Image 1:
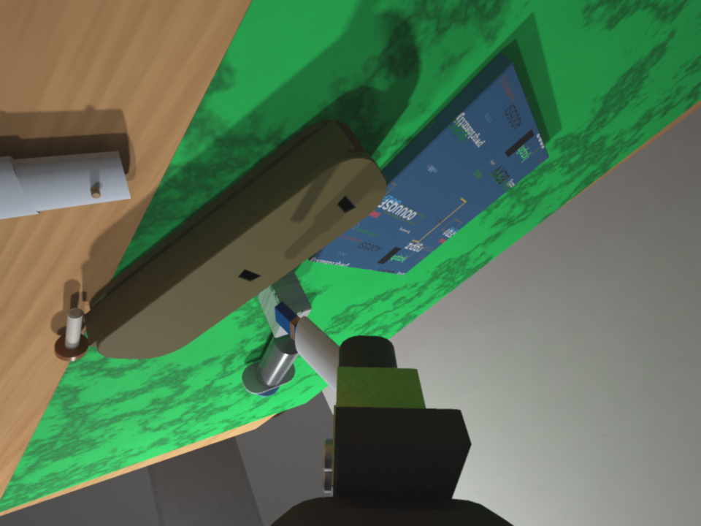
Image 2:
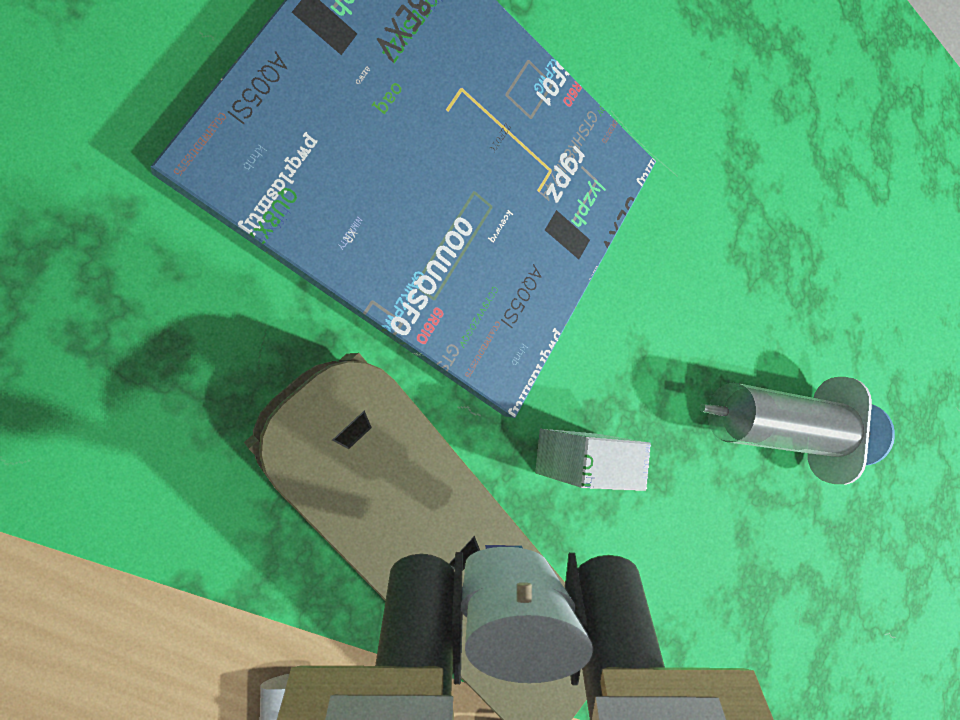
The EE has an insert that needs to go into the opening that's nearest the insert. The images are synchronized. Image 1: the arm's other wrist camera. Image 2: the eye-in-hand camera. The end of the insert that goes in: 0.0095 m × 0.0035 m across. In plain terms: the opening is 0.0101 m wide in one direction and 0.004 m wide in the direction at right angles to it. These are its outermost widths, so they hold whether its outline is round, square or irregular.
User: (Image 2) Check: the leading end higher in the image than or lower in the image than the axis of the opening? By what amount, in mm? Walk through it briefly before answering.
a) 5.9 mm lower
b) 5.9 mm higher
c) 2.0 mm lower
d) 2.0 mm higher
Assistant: Leading end at (503, 552), opening at (465, 556)
Gap along the axis ≈ 18.3 mm
Pushed straight in, it lands at (473, 534)
Its miss has a component of 20.7 px toward the top of the picture
Scale that way ≈ 3.51 px/mm
Offset = 20.7 / 3.51 = 5.9 mm
Answer: b
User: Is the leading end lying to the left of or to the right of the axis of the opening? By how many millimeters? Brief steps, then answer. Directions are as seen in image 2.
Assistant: Leading end at (503, 552), opening at (465, 556)
Gap along the axis ≈ 18.3 mm
Pushed straight in, it lands at (473, 534)
Its miss has a component of 7.8 px to the right
Scale that way ≈ 3.22 px/mm
Offset = 7.8 / 3.22 = 2.4 mm
Answer: right, 2.4 mm
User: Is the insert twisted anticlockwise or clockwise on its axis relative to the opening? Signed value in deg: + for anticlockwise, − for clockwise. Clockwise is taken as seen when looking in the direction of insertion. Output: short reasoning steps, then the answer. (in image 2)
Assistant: Across its leading end, its midline runs from (486, 551) to (520, 552)
Matched to the opening, that would run from (490, 564) to (515, 540)
So it's rolled about 43° clockwise
Answer: -43
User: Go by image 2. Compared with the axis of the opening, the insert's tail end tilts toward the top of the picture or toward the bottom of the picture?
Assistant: up
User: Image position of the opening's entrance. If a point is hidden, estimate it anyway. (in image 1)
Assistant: (248, 275)
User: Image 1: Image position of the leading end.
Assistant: (278, 312)
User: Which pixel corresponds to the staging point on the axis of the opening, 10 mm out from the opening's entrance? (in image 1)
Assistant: (257, 296)
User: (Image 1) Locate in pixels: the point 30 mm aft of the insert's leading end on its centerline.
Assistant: (324, 356)
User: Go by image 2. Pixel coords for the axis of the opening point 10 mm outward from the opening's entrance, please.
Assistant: (481, 566)
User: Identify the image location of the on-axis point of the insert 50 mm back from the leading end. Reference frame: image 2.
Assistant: (514, 594)
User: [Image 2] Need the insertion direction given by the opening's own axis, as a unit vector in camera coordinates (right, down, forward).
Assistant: [-0.43, 0.01, 0.90]
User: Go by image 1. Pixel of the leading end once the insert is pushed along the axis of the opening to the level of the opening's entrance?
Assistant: (262, 275)
